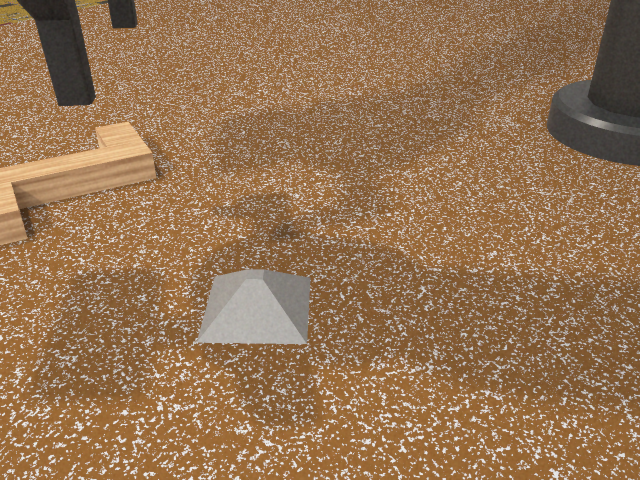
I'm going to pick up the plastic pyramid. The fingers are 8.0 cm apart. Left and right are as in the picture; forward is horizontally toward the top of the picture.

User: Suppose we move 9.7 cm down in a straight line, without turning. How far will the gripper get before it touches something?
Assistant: About 8.3 cm
